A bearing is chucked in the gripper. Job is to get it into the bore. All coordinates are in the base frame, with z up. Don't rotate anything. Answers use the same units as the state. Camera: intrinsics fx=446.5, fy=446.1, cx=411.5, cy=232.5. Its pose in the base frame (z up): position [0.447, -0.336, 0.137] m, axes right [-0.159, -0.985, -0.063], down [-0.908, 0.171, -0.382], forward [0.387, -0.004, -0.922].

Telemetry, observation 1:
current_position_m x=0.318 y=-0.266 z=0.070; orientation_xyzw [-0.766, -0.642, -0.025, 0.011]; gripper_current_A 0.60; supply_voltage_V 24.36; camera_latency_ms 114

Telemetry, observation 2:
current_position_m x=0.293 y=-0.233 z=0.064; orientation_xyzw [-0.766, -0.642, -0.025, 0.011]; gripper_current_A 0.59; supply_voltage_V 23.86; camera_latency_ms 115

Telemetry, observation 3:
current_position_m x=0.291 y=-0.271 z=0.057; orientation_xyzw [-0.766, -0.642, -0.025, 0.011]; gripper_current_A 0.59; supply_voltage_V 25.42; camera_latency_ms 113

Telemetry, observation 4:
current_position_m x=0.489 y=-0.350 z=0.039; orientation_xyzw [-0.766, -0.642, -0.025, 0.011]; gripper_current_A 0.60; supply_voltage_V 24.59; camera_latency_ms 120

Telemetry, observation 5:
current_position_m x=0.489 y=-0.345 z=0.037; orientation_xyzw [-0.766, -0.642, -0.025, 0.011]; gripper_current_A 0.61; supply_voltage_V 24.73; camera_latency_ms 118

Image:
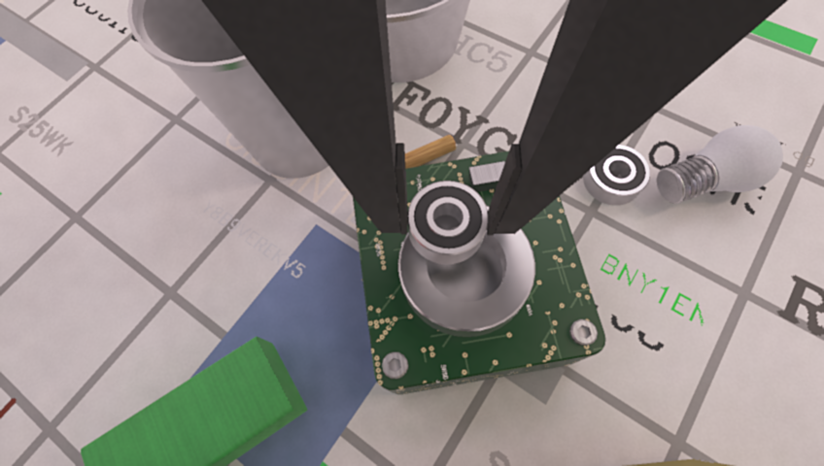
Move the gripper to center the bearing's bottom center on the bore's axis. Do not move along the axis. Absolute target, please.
x=0.480 y=-0.348 z=0.037
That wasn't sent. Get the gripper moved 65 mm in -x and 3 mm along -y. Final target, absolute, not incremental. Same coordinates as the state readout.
x=0.424 y=-0.348 z=0.037
